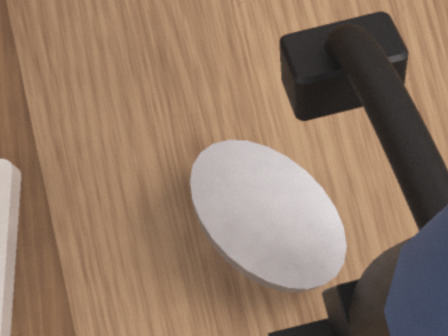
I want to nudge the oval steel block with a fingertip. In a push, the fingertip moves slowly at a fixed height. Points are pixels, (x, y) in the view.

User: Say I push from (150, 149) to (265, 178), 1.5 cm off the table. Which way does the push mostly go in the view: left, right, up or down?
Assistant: right

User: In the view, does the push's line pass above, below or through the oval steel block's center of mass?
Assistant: Above it

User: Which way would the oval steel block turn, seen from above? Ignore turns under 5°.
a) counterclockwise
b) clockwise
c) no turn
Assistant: b
